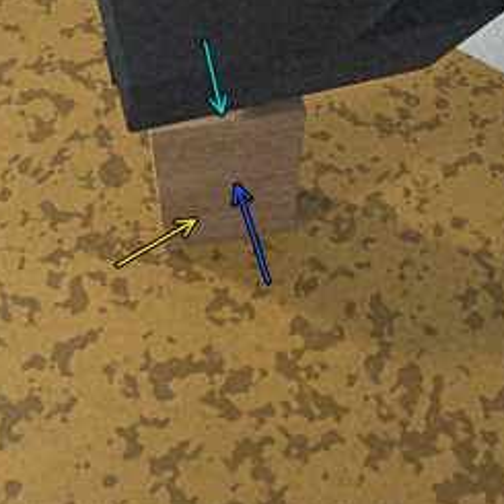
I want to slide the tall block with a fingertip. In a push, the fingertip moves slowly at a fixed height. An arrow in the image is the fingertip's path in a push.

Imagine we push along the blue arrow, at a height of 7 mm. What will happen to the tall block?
It slides, and turns counterclockwise by about 30° (seen from above).

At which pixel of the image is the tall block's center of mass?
(223, 158)
